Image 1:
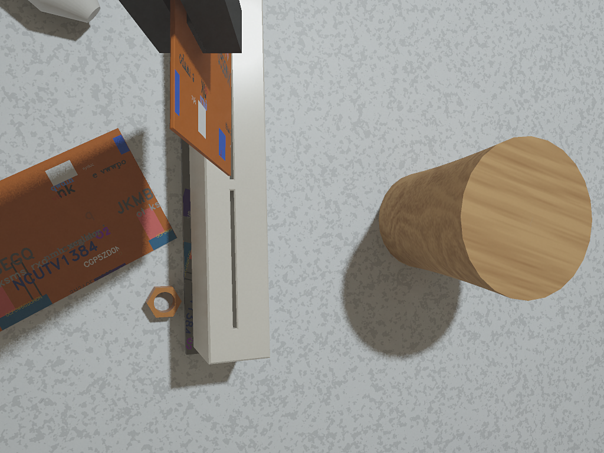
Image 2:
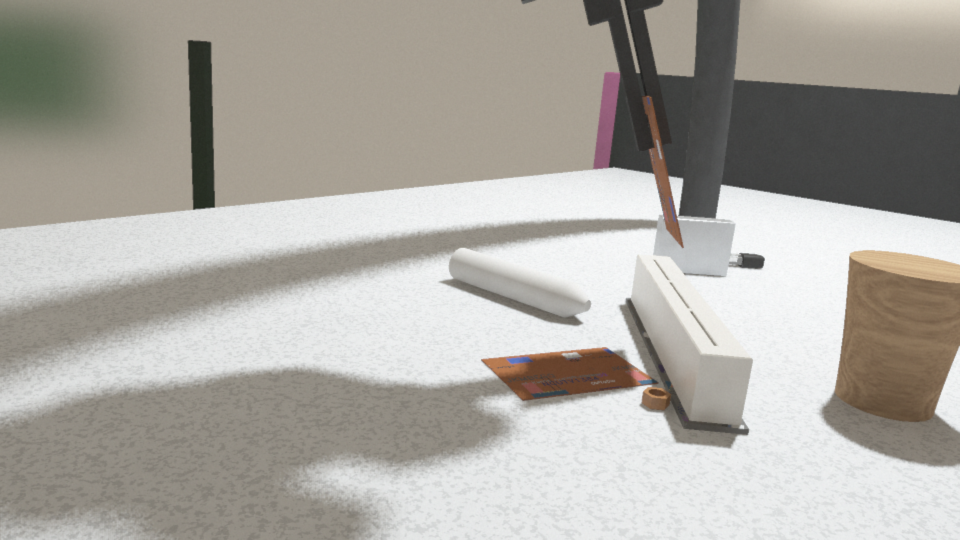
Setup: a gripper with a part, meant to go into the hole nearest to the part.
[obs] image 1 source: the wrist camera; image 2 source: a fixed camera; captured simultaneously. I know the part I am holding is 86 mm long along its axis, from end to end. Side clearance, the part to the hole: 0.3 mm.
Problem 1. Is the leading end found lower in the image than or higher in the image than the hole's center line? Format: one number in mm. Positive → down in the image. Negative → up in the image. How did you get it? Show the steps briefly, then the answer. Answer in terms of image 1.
Leading end at [229, 94], hole at [230, 109]
Gap along the axis ≈ 35.3 mm
Pushed straight in, it lands at [209, 114]
Its miss has a component of 5.9 px down in the image
Scale that way ≈ 2.55 px/mm
Offset = 5.9 / 2.55 = 2.3 mm
Answer: 2.3
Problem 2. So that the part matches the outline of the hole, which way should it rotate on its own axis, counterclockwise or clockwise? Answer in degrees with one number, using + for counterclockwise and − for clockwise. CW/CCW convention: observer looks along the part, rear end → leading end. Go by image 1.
1
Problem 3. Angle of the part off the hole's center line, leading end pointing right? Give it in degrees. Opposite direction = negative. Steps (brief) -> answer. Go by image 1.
Leading end at [229, 94]
30 mm back along its center line: [216, 68]
If it were straight, that would be at [254, 71]
The difference has a component of 36.1 px left
At about 3.5 px/mm, that's 36.1 / 3.5 = 10.3 mm
Its rear end leans asin(10.3 / 30) = 20° that way, so its leading end points right
Answer: 20
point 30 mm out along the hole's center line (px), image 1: [250, 93]
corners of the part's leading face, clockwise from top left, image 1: [228, 17], [231, 17], [230, 171], [228, 171]
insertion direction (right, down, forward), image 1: [-0.35, 0.00, 0.94]
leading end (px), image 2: [674, 238]
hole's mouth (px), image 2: [679, 294]
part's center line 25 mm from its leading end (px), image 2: [665, 198]
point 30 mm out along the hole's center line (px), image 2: [686, 247]
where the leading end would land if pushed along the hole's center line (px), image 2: [666, 294]
